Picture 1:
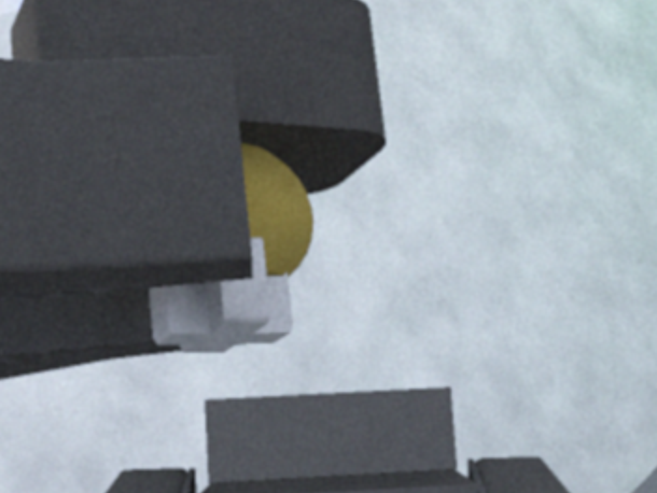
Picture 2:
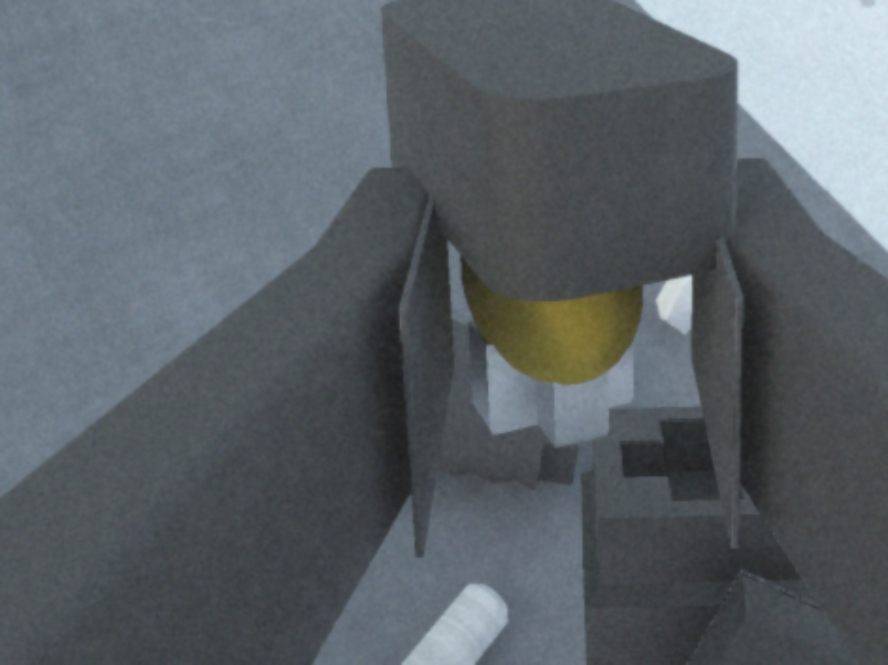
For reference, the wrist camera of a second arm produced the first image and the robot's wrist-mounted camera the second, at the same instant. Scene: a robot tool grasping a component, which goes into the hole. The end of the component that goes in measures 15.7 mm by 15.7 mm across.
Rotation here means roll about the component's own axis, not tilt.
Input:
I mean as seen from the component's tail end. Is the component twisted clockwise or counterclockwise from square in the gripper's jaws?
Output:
counterclockwise
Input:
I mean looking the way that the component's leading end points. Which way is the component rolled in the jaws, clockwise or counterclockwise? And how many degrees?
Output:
counterclockwise, 22°
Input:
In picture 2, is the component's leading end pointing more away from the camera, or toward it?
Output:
away
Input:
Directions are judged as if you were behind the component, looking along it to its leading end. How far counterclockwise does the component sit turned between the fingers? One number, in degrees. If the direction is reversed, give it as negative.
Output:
22
